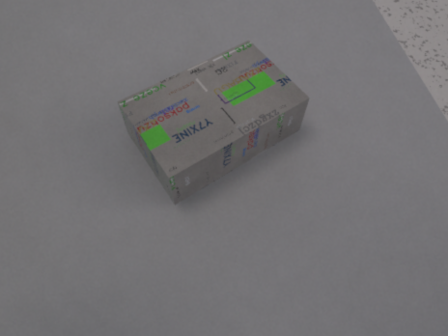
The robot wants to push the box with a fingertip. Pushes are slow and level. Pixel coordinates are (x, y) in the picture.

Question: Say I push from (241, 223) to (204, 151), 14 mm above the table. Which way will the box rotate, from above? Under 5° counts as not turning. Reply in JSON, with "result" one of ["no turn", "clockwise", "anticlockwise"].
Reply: {"result": "clockwise"}
